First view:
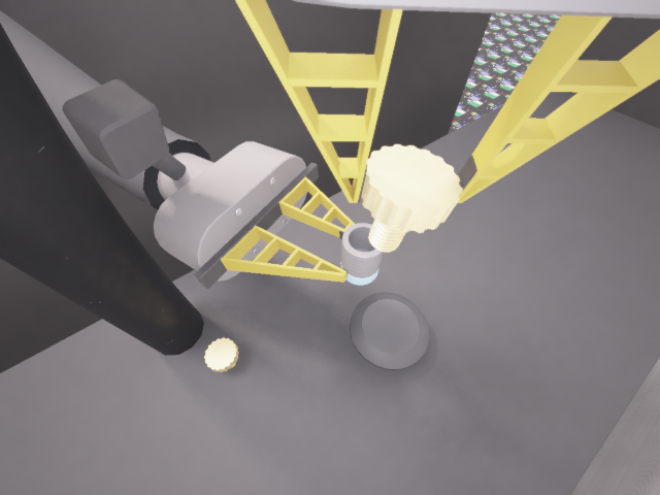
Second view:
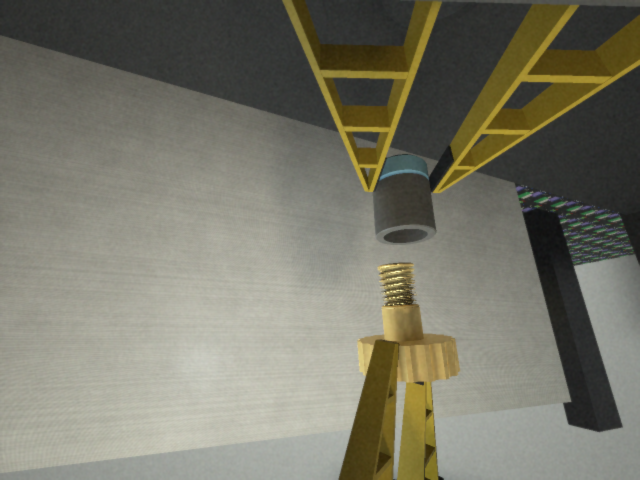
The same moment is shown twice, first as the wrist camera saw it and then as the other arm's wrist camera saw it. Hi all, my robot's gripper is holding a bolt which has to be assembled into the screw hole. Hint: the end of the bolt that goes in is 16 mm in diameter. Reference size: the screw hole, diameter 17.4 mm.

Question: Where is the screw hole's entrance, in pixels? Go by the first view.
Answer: [364, 239]

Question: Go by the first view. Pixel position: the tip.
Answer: [383, 240]

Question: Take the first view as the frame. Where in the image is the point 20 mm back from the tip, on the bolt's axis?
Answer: [395, 213]

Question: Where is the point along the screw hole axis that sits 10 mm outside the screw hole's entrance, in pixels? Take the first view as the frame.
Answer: [366, 227]

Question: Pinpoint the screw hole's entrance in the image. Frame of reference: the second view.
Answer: [405, 236]

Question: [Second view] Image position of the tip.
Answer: [395, 265]

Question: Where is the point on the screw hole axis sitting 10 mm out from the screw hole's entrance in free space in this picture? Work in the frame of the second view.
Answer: [407, 260]

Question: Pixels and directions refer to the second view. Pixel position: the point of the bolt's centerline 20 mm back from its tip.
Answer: [400, 312]

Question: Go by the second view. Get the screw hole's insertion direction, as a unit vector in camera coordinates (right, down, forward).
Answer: [0.00, -0.95, 0.32]

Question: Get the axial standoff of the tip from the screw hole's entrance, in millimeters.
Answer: 9.3 mm

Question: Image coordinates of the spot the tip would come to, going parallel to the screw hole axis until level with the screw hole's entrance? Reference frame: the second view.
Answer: [393, 244]

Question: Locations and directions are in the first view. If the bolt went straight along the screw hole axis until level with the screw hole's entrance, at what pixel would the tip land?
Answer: [381, 250]

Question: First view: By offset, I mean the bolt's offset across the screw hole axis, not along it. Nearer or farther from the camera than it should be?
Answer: nearer

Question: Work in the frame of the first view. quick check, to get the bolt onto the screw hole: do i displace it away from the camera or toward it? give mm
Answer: away from the camera, 5.2 mm

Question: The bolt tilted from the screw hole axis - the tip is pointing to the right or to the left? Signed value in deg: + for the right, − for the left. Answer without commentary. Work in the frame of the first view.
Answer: -7

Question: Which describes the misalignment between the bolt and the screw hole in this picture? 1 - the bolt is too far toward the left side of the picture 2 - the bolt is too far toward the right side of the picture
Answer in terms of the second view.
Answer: 1

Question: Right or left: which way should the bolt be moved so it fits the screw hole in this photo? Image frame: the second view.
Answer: right
